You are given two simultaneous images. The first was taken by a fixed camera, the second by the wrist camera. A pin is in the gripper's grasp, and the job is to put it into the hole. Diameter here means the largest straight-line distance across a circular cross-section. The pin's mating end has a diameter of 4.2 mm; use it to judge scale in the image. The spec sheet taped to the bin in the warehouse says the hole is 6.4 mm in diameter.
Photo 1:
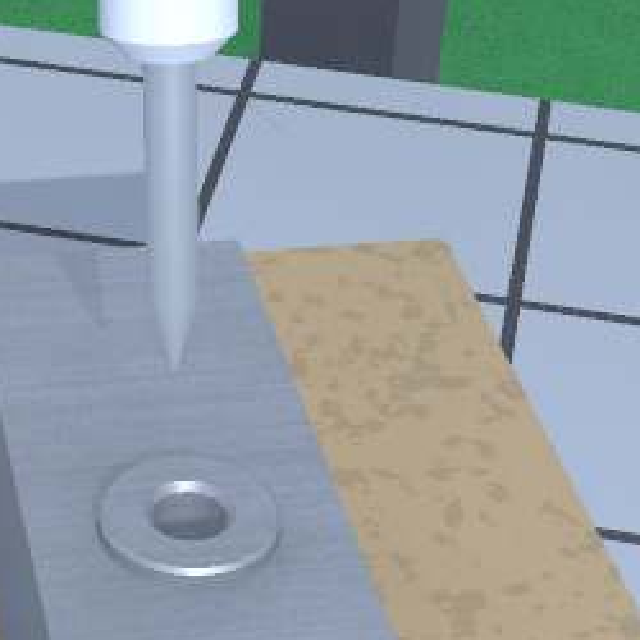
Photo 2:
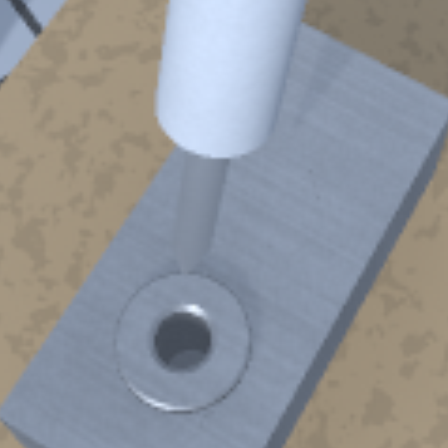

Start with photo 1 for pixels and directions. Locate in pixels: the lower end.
[173, 368]
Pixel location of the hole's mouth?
[189, 510]
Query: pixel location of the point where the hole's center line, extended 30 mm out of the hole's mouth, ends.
[207, 206]
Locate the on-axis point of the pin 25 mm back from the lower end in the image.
[169, 70]
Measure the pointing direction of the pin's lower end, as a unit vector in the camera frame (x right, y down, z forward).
[0.02, 0.96, 0.28]
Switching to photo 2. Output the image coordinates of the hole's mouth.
[182, 338]
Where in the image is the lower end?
[185, 273]
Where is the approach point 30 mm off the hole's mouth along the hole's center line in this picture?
[165, 254]
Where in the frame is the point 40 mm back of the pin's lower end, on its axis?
[233, 20]
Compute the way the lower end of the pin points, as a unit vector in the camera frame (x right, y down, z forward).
[-0.16, 0.69, 0.70]
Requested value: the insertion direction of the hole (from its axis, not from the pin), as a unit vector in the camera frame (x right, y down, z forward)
[-0.02, 0.50, 0.86]
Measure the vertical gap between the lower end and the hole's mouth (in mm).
12.2 mm
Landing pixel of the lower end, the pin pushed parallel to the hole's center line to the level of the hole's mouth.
[190, 305]
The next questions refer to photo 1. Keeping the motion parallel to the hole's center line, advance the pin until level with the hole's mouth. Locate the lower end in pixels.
[167, 484]
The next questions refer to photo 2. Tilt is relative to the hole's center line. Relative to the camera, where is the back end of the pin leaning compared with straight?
Away from the camera
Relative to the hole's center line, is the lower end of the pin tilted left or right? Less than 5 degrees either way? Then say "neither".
Left
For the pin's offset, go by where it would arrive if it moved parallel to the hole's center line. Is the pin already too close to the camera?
No
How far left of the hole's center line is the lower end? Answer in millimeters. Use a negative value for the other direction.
-1.6
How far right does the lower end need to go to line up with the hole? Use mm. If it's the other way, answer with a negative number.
-1.6
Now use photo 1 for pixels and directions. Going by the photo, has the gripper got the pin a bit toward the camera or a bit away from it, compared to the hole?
A bit away from the camera, 3.2 mm.
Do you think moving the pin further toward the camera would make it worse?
No
